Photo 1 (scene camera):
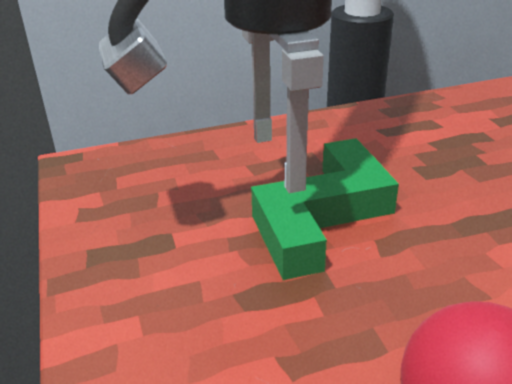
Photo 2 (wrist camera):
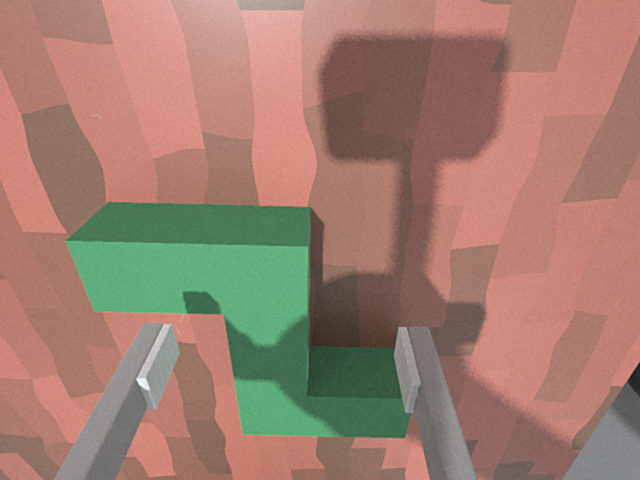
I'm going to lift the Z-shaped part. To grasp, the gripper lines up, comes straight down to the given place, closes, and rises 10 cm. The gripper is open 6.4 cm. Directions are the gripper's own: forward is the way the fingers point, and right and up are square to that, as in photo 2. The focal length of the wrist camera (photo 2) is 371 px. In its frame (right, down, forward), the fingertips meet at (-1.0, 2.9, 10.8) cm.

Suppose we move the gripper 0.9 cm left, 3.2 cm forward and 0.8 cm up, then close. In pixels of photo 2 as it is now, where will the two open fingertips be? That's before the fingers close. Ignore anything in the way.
(179, 253) and (359, 255)

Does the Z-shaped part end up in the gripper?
No
